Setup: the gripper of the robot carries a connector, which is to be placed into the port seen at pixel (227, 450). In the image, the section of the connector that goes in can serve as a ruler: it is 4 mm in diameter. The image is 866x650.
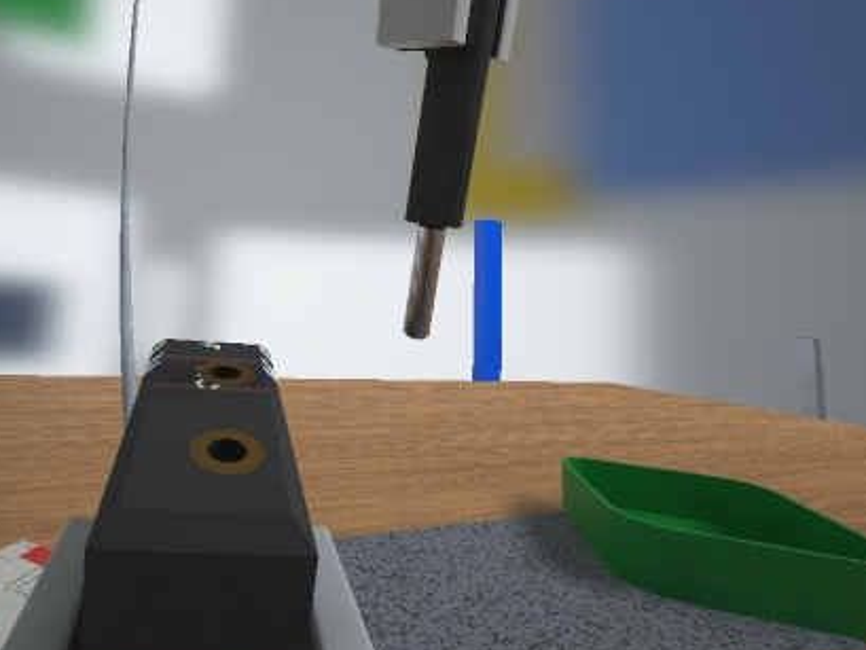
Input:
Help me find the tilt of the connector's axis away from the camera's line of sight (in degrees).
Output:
72°
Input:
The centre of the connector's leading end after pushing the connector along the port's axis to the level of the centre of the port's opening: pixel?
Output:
(408, 380)
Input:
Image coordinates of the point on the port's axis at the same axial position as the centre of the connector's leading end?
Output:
(232, 390)
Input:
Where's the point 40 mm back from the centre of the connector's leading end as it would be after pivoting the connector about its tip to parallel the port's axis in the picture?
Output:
(456, 71)
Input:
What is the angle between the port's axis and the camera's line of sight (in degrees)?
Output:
57°
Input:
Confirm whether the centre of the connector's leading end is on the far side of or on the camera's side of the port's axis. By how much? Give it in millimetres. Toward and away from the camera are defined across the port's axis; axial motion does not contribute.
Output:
Far side, 28.3 mm
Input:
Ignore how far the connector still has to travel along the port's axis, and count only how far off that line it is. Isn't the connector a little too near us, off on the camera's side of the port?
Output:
No
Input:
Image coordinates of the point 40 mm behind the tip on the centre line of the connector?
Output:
(456, 71)
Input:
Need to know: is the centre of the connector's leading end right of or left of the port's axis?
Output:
Right
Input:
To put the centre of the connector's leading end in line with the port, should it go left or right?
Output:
Left
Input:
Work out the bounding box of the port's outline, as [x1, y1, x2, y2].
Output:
[207, 438, 247, 463]
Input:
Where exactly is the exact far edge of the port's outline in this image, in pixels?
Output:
(232, 439)
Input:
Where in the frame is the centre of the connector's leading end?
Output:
(415, 336)
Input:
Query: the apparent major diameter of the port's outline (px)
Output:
40 px
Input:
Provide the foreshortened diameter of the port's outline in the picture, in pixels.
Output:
24 px
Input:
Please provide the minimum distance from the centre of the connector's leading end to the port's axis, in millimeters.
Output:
35.9 mm
